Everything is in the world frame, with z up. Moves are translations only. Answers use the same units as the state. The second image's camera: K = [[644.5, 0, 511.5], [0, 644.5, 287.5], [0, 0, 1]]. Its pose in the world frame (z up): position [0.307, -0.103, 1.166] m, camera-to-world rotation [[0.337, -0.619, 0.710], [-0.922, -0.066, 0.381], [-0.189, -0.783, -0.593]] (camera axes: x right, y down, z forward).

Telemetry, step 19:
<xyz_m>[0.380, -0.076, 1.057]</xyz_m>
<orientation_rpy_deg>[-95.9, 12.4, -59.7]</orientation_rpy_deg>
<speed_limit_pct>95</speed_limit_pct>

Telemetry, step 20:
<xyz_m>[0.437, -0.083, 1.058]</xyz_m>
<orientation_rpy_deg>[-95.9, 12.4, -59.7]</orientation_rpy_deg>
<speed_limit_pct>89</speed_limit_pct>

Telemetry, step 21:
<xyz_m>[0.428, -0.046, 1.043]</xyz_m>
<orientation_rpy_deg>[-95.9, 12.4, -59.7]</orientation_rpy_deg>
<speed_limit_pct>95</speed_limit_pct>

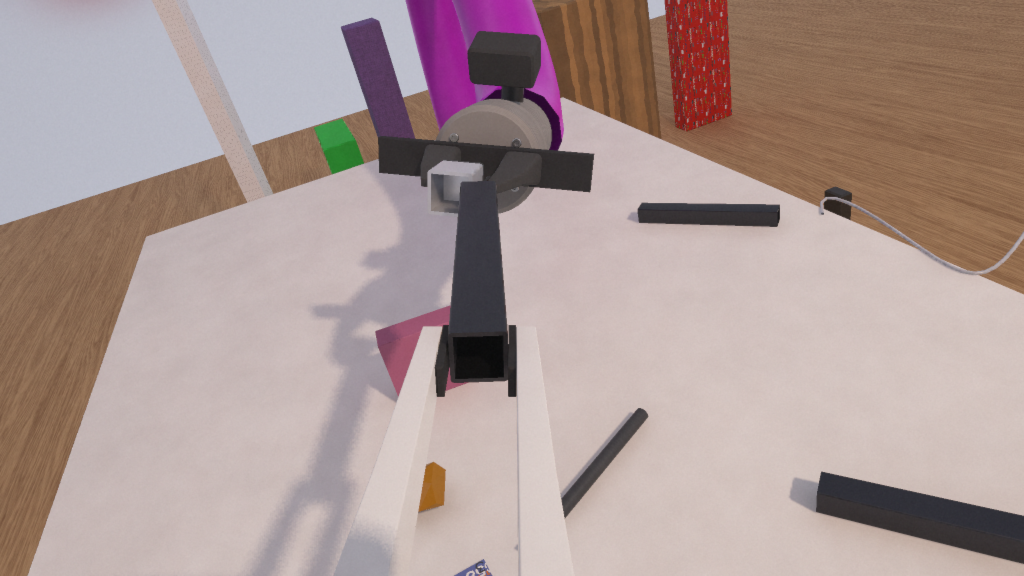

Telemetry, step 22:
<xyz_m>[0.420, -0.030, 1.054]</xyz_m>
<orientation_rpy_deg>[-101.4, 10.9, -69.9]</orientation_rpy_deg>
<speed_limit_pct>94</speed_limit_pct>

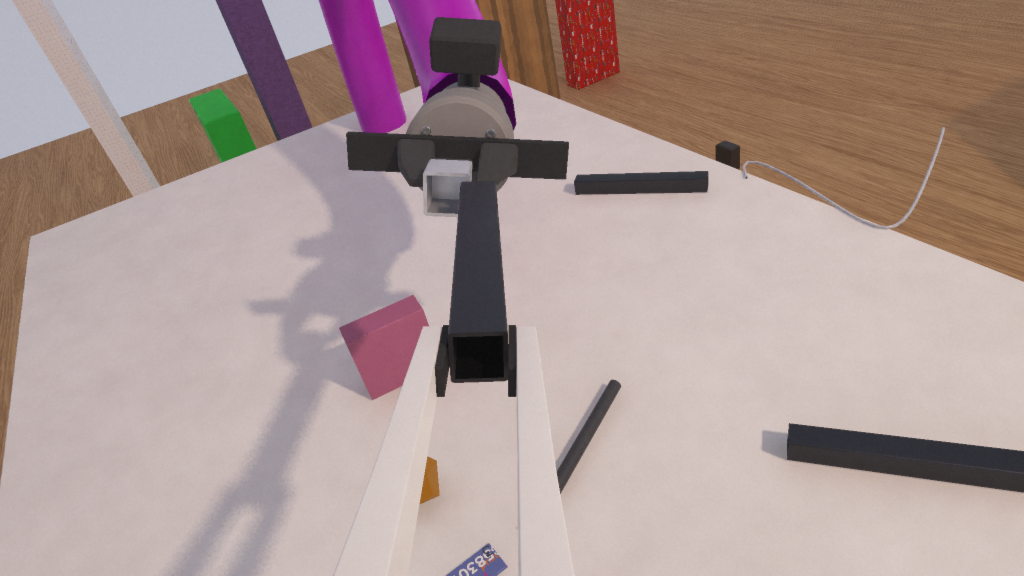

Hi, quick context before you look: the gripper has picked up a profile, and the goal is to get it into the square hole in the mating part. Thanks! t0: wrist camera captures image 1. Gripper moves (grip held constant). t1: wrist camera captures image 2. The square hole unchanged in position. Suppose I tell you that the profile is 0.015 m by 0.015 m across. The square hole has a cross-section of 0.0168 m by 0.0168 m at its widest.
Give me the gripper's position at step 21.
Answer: [0.428, -0.046, 1.043]
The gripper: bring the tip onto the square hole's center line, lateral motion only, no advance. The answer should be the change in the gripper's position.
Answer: [-0.005, 0.013, 0.002]
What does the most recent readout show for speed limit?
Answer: 94%
